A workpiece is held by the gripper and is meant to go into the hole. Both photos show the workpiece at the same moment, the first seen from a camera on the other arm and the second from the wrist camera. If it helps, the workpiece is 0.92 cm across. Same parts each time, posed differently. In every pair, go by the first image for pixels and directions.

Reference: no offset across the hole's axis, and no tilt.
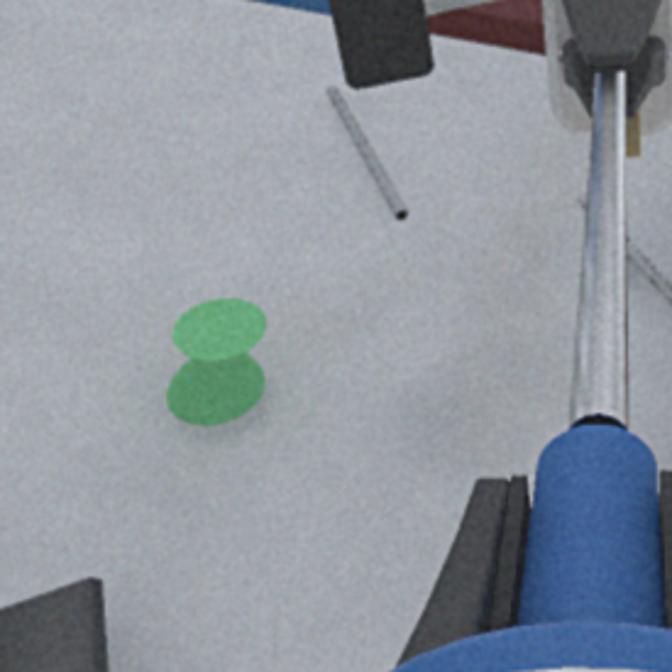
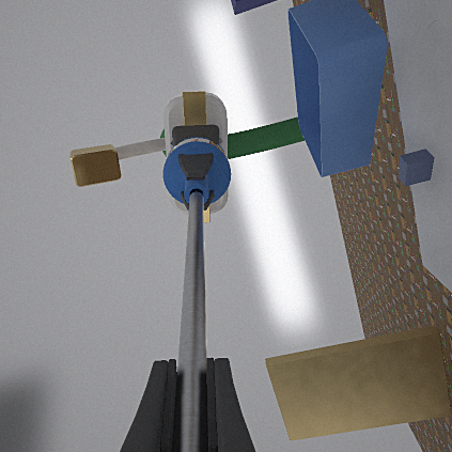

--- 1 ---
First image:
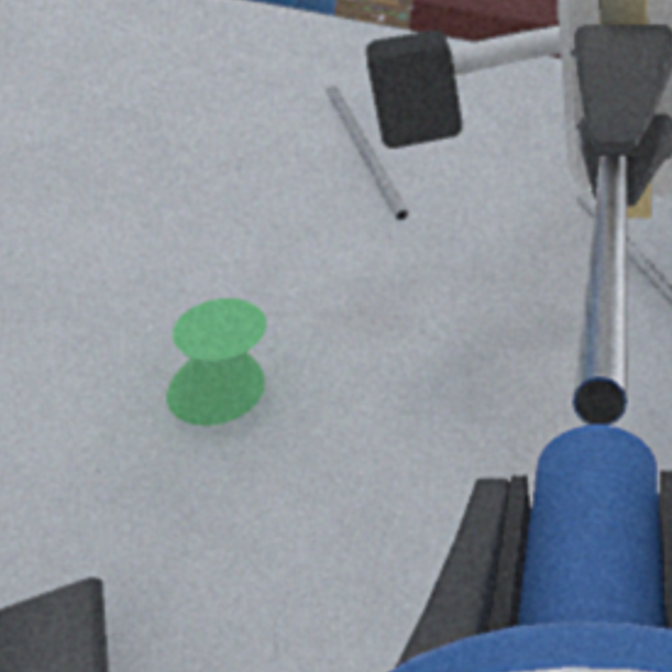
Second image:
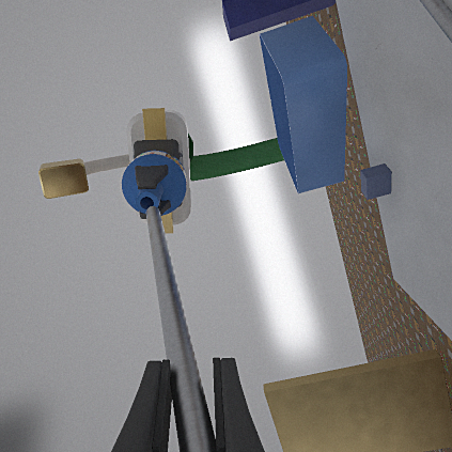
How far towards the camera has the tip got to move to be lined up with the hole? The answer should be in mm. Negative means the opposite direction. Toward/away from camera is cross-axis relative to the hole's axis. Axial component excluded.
+7

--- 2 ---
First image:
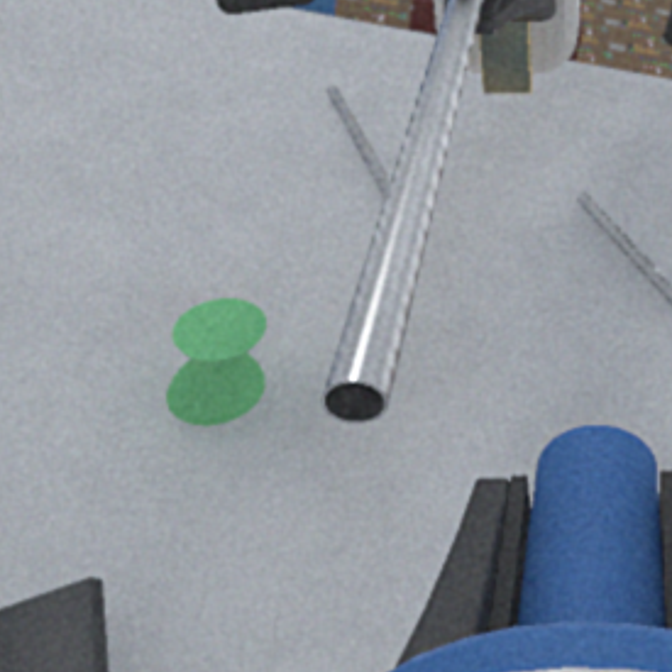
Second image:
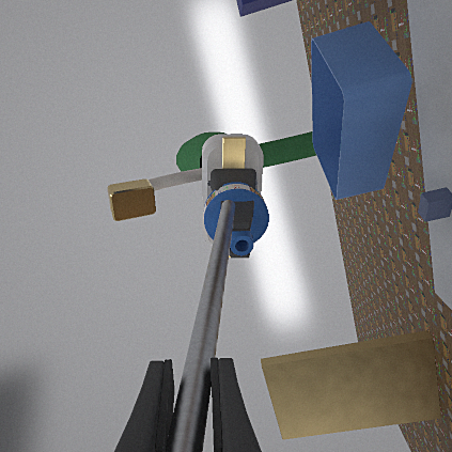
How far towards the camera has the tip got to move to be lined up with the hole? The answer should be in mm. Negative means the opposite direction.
-2

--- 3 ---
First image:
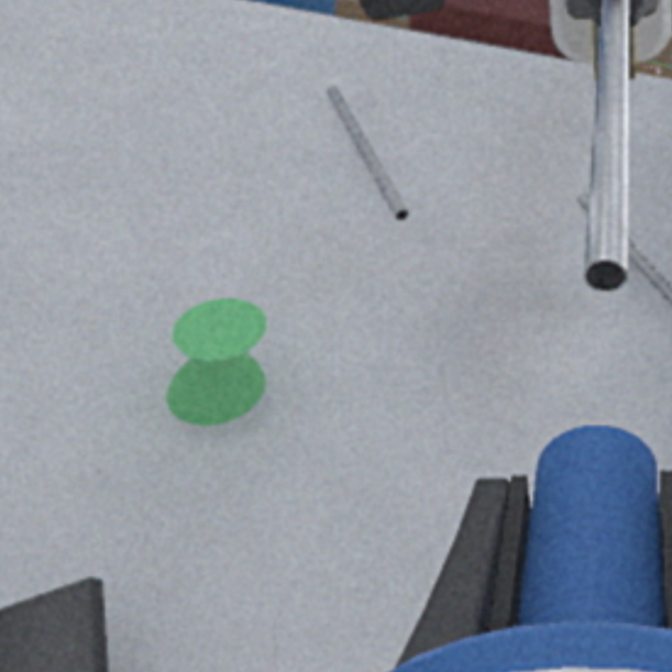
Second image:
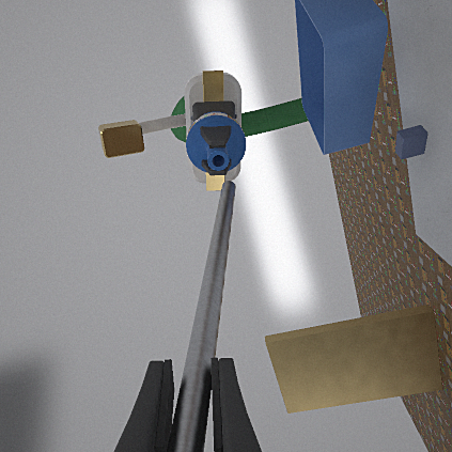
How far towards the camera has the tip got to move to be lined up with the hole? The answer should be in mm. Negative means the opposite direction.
+4

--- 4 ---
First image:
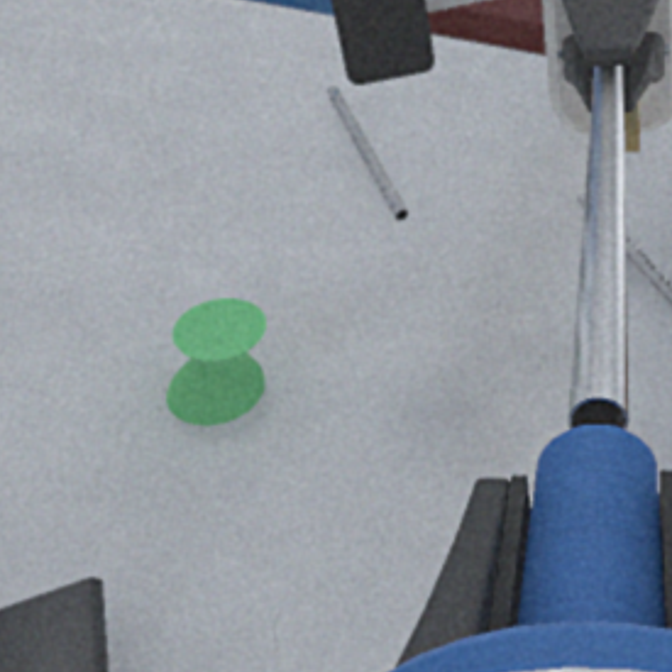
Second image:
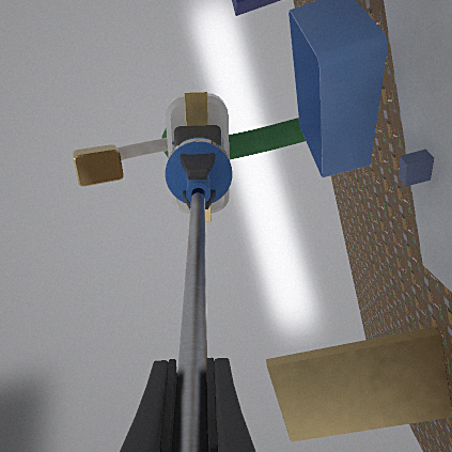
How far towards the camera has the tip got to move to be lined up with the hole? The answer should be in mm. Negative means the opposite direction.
0
